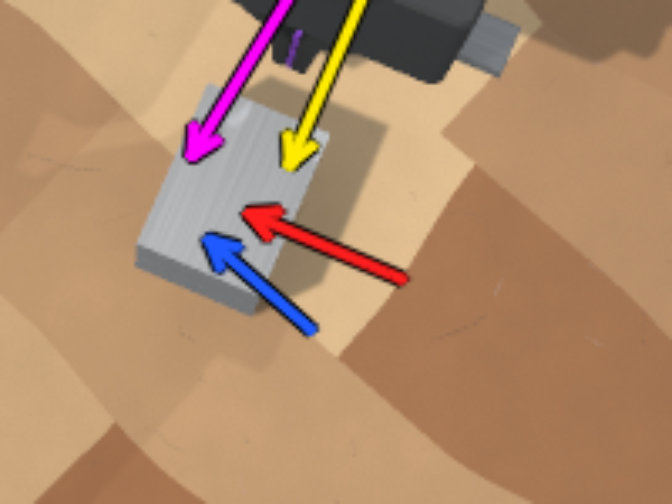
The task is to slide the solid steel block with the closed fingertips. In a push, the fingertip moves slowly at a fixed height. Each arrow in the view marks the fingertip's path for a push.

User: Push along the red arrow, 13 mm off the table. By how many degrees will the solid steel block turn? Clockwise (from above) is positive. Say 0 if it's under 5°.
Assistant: 0
